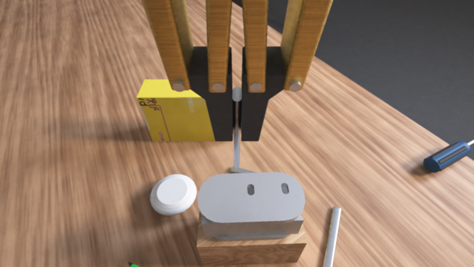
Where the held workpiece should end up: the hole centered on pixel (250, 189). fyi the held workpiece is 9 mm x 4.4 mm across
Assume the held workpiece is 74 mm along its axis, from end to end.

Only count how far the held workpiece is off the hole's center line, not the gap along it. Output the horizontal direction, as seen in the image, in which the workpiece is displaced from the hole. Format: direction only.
left
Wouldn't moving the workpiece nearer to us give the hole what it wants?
Yes
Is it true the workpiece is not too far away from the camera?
No
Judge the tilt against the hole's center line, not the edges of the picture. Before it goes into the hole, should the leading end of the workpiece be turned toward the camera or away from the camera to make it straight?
toward
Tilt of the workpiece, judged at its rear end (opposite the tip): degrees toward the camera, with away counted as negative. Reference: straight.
11°
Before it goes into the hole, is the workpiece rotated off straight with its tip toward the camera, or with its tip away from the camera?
It's rotated with its tip away from the camera.
